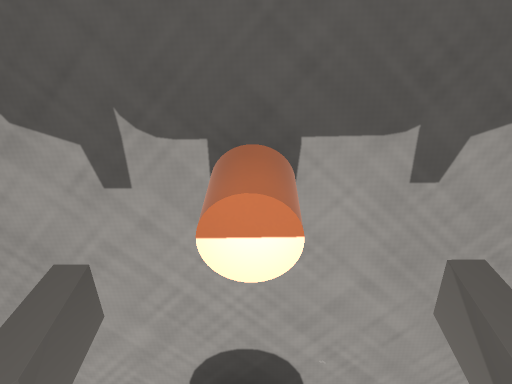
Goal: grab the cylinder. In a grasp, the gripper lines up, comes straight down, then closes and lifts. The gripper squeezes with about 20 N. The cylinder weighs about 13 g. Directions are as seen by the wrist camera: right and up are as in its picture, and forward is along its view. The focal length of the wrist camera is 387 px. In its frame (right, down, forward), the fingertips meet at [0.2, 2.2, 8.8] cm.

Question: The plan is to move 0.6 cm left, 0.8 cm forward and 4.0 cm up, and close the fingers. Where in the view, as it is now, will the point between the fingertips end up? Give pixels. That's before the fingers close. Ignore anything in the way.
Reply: [241, 119]

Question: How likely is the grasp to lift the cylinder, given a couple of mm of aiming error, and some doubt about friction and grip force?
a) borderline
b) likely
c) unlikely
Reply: c

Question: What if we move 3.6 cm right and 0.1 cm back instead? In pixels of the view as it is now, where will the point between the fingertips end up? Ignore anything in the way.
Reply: [428, 291]

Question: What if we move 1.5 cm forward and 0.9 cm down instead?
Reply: [264, 308]

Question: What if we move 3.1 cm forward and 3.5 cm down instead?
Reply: [263, 377]

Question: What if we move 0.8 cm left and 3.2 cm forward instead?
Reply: [238, 263]

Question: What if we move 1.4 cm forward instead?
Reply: [264, 276]
